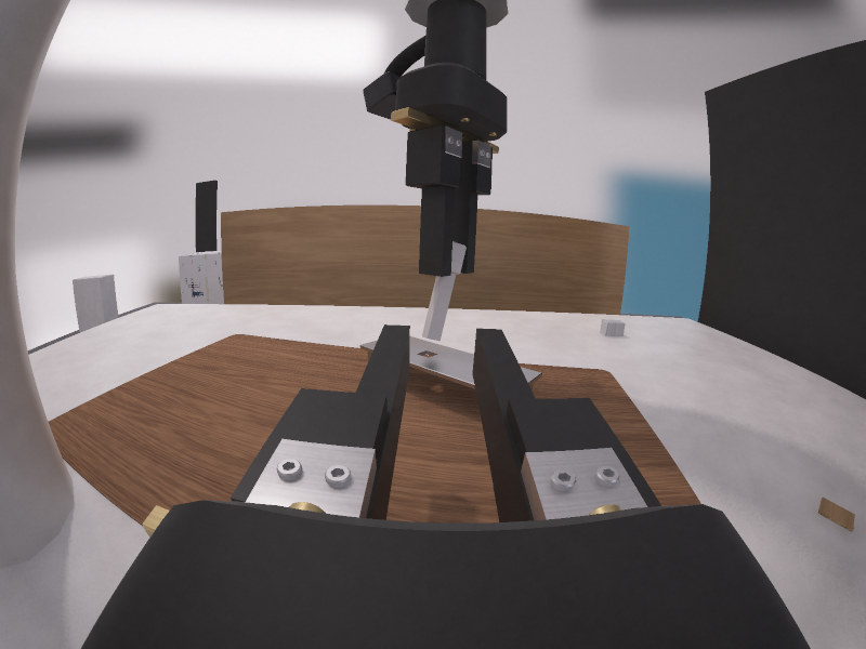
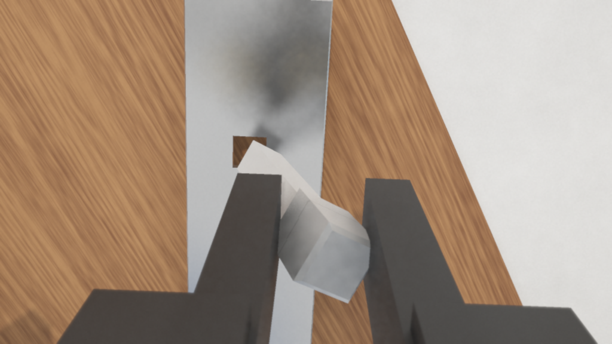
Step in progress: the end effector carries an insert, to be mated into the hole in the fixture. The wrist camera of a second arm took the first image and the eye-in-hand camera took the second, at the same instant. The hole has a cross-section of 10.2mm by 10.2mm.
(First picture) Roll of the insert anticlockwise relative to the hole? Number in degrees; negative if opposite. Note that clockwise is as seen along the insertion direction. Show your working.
Across its tip, its midline runs from (424, 337) to (437, 340)
Matched to the hole, that would run from (426, 338) to (435, 339)
So it's rolled about 29° clockwise
=> -29

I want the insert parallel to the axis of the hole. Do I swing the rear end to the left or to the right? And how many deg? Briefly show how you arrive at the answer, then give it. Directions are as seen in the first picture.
Tip at (430, 338)
50 mm back along its center line: (448, 265)
If it were straight, that would be at (433, 263)
The difference has a component of 15.2 px to the right
At about 1.54 px/mm, that's 15.2 / 1.54 = 9.9 mm
Its rear end leans asin(9.9 / 50) = 11° that way, so its tip points to the left
=> left, 11 degrees

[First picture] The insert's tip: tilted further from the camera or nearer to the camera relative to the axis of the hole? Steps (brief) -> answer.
If it were straight, the insert would be seen about 73° from end-on
It's seen about 87° from end-on
Its rear end leans 87 - 73 = 14° further from the camera, so its tip points nearer to the camera
=> nearer

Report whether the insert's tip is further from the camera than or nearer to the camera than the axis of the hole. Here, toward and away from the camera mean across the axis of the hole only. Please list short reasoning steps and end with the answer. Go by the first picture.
The first picture: tip at (430, 338), hole at (427, 354)
The second picture: tip at (259, 161), hole at (249, 152)
Let g be the gap along the axis, d the offset away from the first picture's camera, and s the offset to the right in the first picture
s ≈ 2.0 mm
In the first picture it looks 10.1 mm out along the axis: 0.94 g + 0.33 d = 10.1
In the second picture it looks 1.6 mm out along the axis: 0.3 g - 0.78 d + 0.55 s = 1.6
Solving: g = 9.7 mm, d = 3.1 mm
=> further

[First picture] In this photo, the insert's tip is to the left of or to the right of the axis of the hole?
right

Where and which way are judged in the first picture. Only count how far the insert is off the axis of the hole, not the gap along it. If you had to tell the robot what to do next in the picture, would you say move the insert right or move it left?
I'd say move it left.

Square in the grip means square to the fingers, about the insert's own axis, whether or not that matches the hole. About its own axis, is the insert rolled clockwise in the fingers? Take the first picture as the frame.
yes

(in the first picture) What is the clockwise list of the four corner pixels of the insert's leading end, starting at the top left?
(421, 336), (434, 339), (440, 341), (427, 338)

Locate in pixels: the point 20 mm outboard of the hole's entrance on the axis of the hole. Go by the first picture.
(428, 324)

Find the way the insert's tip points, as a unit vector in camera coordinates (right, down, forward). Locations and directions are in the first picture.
[-0.23, 0.97, 0.01]

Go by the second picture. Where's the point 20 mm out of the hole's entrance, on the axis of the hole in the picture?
(242, 173)

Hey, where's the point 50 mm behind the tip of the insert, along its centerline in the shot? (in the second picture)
(314, 232)

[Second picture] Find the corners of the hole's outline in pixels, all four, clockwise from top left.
(232, 135), (266, 137), (265, 169), (232, 167)

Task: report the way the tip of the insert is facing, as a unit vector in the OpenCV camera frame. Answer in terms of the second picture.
[-0.31, -0.32, 0.90]

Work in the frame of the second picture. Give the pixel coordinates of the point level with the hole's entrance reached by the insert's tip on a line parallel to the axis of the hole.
(261, 151)

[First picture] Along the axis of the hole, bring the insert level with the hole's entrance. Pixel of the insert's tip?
(430, 352)
